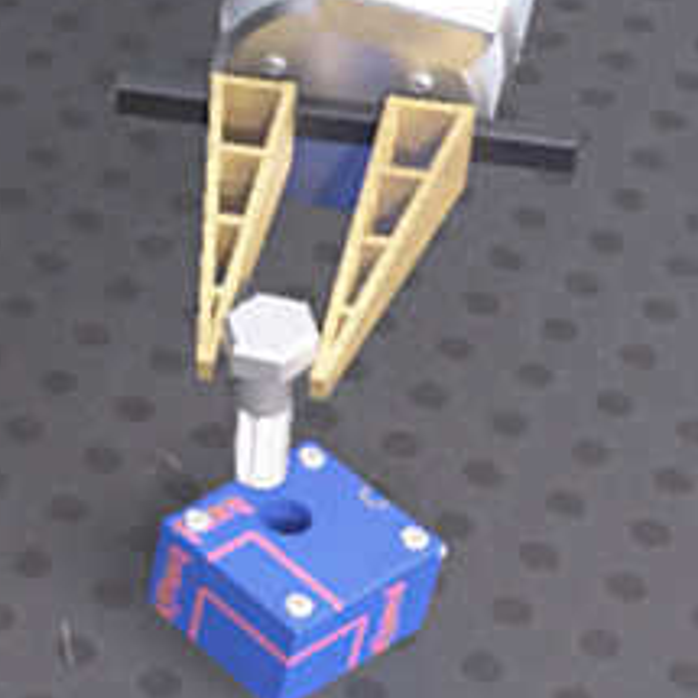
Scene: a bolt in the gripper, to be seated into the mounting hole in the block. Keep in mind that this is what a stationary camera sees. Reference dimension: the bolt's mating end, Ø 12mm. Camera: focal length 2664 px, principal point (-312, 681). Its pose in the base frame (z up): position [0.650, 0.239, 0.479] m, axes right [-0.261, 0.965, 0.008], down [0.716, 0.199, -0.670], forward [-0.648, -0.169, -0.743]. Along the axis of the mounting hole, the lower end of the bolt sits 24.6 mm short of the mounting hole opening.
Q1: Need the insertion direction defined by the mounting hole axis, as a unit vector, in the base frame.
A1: [0.00, 0.00, -1.00]
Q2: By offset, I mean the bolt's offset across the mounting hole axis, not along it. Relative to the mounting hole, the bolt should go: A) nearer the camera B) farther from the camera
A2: B
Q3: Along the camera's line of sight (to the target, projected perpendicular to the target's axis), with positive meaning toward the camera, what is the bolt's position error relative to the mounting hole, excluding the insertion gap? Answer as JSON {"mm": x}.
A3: {"mm": 12.8}
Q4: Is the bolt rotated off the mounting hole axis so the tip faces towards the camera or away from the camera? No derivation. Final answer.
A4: away
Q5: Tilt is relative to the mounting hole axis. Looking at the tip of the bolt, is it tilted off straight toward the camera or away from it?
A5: Away
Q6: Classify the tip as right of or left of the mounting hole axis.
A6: left
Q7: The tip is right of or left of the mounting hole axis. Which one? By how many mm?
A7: left, 8.2 mm
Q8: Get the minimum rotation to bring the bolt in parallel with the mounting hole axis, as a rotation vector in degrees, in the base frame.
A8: [-6, -5, 0]
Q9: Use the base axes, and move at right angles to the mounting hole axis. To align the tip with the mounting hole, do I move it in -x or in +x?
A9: -x
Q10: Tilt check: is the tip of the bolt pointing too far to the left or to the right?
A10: right
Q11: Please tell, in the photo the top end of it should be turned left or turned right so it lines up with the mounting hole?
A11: right
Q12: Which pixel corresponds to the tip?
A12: (260, 470)
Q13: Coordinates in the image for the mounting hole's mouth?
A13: (285, 516)
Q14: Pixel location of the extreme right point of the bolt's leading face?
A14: (285, 473)
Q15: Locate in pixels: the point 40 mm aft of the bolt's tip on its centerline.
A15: (268, 347)
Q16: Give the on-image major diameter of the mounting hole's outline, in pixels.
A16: 55 px
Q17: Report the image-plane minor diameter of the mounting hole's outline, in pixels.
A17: 37 px
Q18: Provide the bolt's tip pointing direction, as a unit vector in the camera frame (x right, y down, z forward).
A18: [0.12, 0.62, 0.78]
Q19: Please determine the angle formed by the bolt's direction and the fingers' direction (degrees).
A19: 90°
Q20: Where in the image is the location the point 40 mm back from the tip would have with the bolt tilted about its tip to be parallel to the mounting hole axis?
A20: (290, 338)
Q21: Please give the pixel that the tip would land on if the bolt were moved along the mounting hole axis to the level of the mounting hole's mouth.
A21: (243, 545)
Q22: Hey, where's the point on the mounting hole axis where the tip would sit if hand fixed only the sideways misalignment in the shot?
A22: (303, 441)
